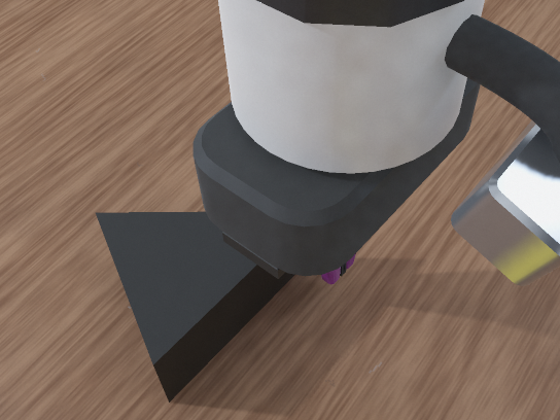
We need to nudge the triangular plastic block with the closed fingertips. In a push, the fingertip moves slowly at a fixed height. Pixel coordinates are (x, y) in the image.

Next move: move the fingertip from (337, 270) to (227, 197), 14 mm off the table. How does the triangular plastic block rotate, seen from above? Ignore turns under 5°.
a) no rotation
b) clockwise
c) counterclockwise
c
